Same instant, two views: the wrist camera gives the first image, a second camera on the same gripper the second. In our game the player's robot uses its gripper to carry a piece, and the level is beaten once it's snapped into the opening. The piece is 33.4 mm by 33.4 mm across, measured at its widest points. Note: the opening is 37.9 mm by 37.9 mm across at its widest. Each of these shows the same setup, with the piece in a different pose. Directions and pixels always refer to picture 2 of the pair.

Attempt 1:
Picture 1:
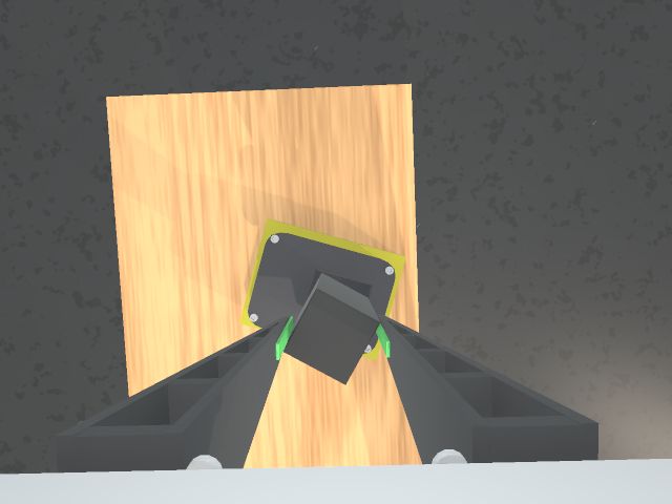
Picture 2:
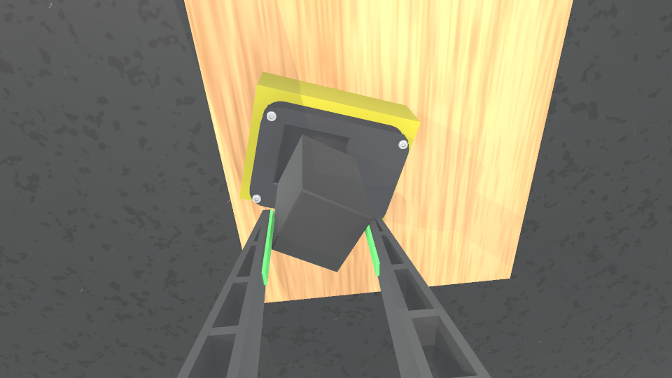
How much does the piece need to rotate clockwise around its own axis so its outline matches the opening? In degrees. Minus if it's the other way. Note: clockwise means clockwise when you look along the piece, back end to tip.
-13
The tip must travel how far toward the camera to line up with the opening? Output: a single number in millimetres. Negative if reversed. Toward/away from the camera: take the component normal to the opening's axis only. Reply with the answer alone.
+1
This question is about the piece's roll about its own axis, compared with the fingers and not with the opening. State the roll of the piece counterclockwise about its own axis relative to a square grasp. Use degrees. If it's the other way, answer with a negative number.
-30
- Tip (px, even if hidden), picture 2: (316, 170)
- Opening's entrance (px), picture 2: (310, 161)

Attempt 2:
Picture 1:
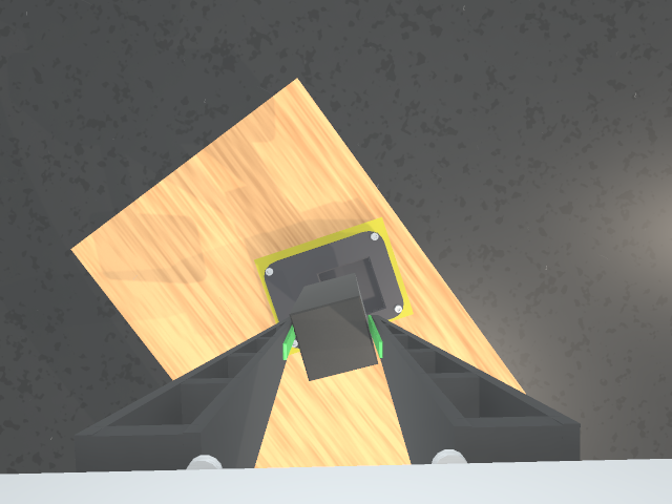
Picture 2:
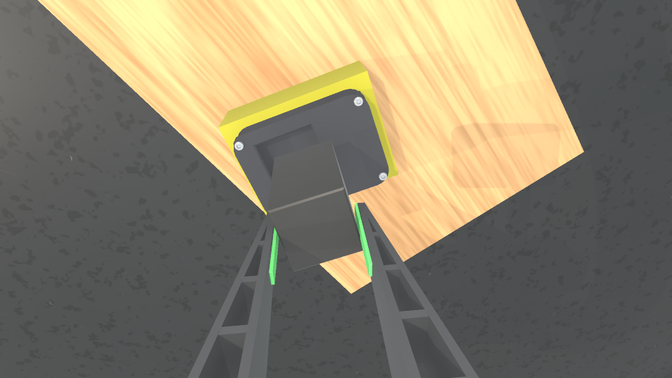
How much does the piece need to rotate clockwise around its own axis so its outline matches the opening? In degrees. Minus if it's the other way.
-3
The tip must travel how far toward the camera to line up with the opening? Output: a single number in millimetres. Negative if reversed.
-5
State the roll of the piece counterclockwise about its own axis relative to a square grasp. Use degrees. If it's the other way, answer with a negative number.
+14
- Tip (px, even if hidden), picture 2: (311, 173)
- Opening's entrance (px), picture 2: (294, 161)

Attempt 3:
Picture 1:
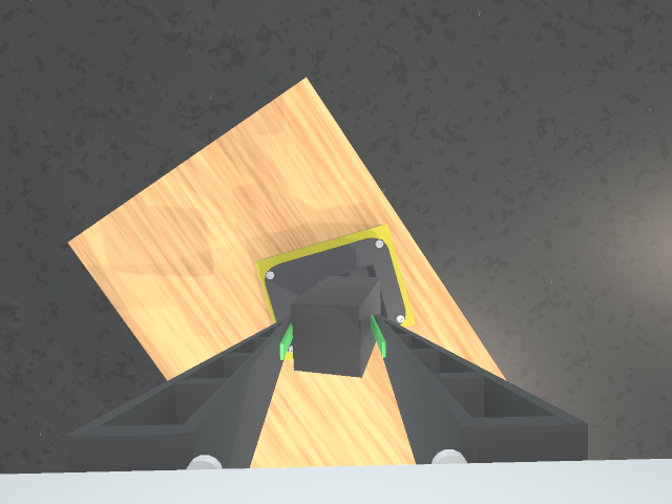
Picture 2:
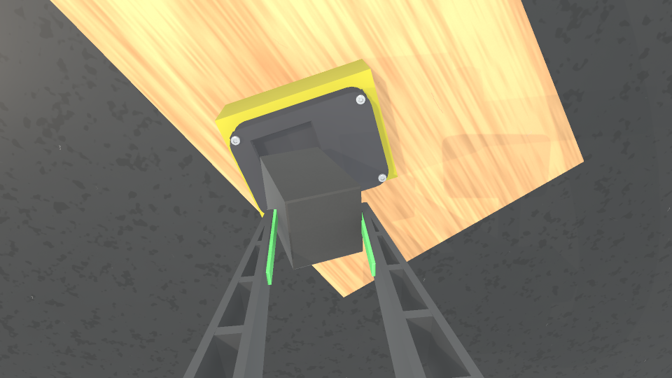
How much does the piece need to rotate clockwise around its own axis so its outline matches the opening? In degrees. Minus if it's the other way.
-15
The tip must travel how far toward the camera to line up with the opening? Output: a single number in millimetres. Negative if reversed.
+2
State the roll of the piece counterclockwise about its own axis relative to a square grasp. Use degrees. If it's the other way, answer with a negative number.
+1
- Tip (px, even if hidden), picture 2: (292, 178)
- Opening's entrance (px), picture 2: (292, 159)

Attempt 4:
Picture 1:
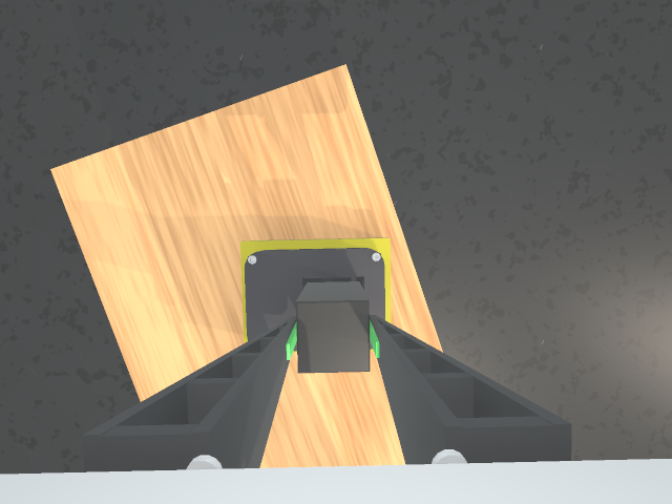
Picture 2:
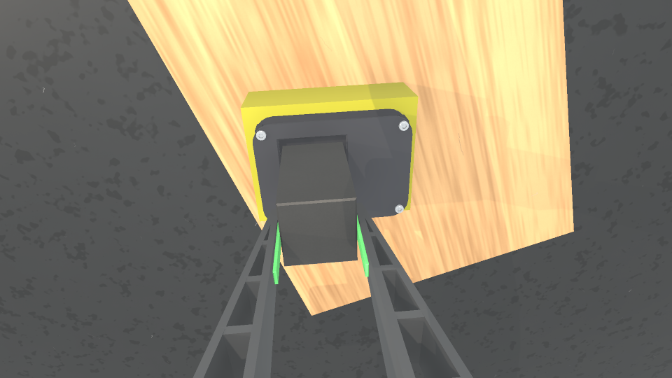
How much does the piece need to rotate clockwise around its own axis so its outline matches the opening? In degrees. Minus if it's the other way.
0
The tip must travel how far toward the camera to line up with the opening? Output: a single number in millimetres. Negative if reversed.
0
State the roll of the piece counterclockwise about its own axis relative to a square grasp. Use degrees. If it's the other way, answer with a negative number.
0
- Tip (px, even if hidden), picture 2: (314, 170)
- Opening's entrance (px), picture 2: (314, 168)

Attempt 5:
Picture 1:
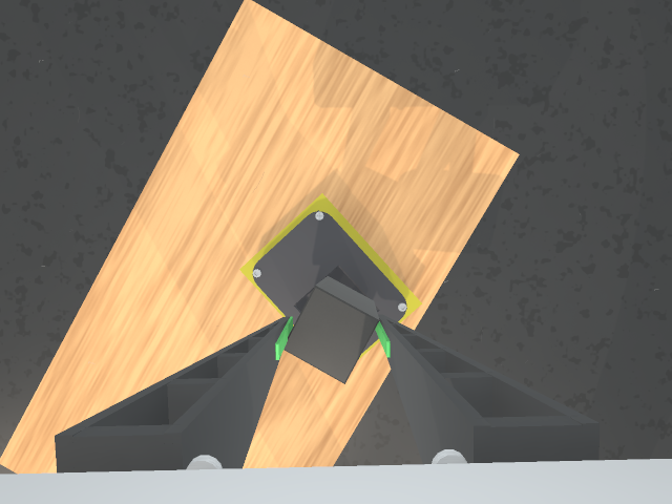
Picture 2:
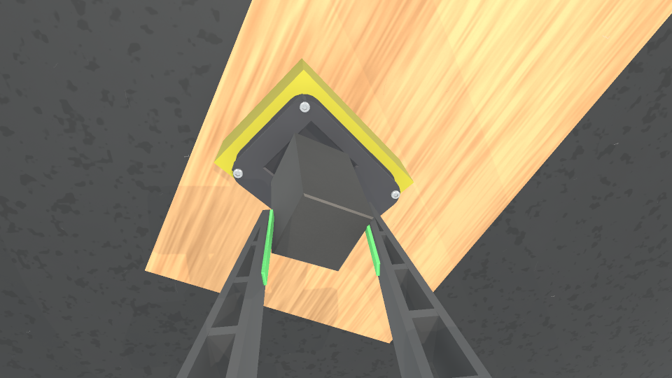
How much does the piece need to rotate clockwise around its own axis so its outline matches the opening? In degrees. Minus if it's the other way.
+20
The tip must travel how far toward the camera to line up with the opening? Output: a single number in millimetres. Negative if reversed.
-1
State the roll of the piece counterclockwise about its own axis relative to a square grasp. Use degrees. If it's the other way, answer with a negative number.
-29
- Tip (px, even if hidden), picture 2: (309, 167)
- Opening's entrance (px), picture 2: (311, 166)
